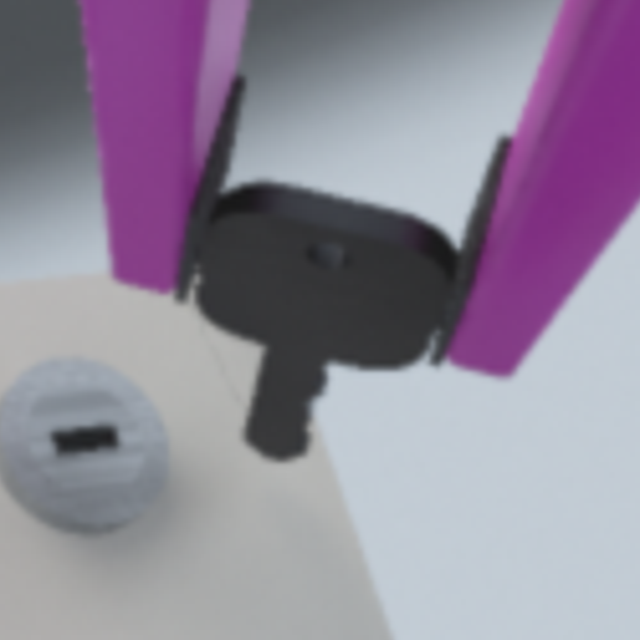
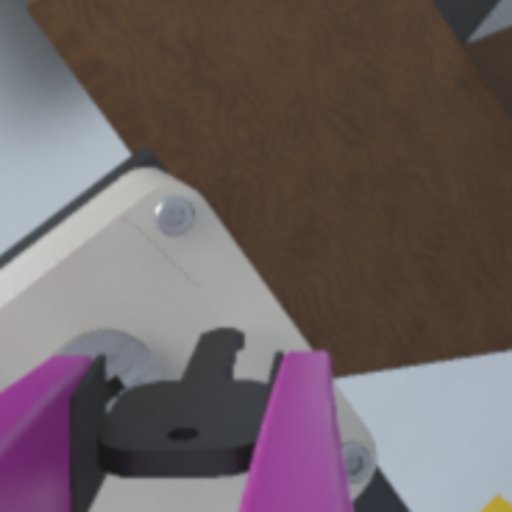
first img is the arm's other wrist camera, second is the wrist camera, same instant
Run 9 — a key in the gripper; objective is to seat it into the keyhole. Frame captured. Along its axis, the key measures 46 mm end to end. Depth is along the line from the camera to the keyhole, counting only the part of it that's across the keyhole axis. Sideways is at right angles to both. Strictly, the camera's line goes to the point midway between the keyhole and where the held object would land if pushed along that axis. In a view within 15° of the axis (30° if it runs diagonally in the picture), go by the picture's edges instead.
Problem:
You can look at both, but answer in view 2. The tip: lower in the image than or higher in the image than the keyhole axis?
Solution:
Higher
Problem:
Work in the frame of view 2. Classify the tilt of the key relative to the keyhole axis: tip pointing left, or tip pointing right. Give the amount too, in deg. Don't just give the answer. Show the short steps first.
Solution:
Tip at (226, 334)
30 mm back along its center line: (197, 411)
If it were straight, that would be at (276, 386)
The difference has a component of 75.5 px left
At about 7.19 px/mm, that's 75.5 / 7.19 = 10.5 mm
Its rear end leans asin(10.5 / 30) = 20° that way, so its tip points right
=> Right, 20°
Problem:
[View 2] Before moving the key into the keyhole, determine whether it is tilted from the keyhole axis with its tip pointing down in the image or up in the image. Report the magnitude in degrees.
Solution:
Up, 5°
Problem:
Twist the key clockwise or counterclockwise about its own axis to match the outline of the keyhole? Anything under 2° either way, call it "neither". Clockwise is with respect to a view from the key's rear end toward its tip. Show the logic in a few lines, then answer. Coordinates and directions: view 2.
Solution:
Across its tip, its midline runs from (219, 334) to (233, 334)
Matched to the keyhole, that would run from (220, 338) to (231, 330)
So it's rolled about 34° clockwise
=> Counterclockwise
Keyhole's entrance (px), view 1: (85, 439)
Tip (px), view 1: (275, 450)
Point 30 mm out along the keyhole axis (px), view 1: (216, 308)
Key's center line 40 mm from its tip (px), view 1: (330, 248)
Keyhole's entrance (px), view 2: (100, 397)
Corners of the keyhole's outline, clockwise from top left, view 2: (74, 408), (116, 373), (126, 387), (85, 422)
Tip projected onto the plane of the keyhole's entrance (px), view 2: (223, 331)
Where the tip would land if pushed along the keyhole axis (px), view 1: (266, 457)
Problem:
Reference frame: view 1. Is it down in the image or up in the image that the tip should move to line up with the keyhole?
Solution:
Up
